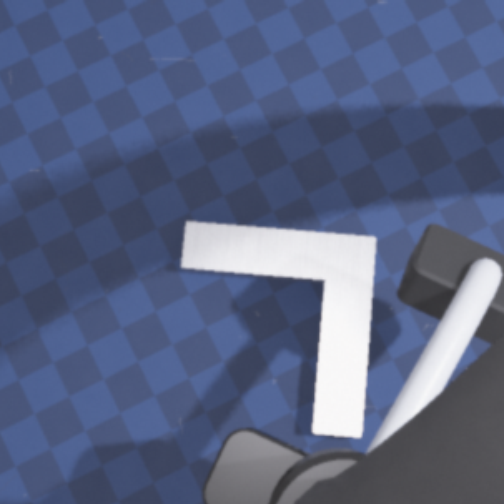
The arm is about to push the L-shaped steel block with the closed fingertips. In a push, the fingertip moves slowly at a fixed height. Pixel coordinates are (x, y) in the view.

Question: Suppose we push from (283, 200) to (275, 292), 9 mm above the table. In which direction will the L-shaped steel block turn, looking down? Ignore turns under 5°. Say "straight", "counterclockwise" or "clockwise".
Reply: counterclockwise
